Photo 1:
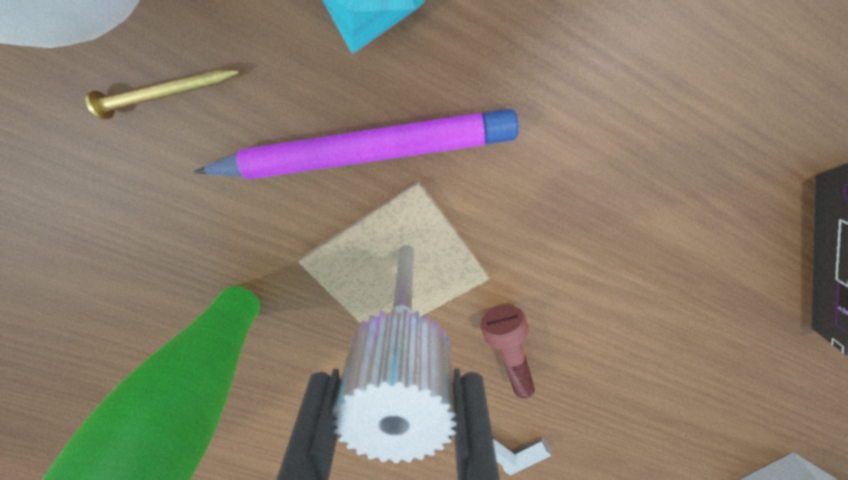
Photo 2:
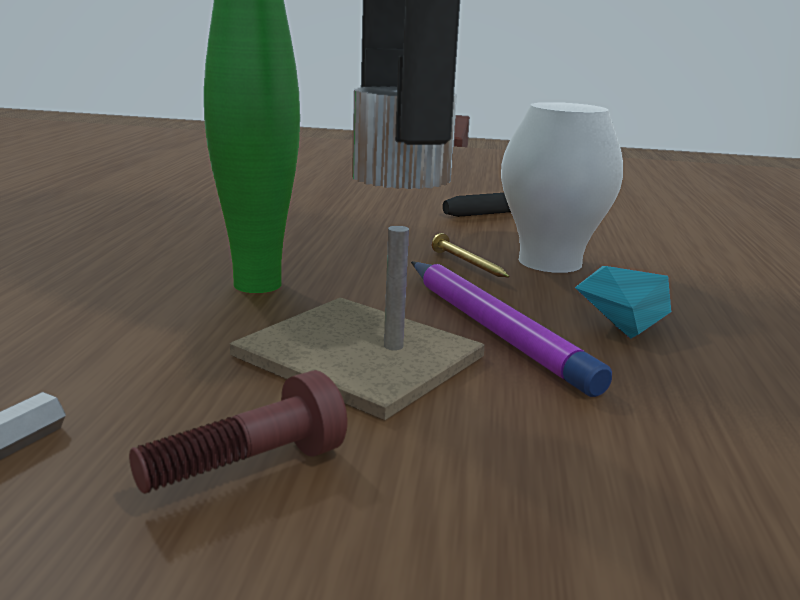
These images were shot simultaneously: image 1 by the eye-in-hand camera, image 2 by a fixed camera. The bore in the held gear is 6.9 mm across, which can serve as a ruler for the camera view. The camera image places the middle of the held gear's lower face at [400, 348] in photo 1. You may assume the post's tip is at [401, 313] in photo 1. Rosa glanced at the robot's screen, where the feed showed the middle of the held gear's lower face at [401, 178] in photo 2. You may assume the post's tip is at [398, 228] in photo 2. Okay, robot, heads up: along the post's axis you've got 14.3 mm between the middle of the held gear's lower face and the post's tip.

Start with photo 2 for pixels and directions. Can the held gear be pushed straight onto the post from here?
Yes. It's lined up and straight, so push it straight on.
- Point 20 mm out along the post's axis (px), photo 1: [397, 364]
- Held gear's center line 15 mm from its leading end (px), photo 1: [396, 395]
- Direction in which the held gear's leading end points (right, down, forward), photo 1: [0.01, -0.48, 0.88]
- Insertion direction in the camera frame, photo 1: [0.00, -0.49, 0.87]
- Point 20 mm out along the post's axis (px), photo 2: [401, 156]
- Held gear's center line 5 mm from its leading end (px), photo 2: [402, 159]
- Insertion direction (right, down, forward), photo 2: [-0.04, 0.93, 0.37]
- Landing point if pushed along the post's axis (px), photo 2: [399, 229]
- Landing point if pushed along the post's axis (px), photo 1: [403, 313]
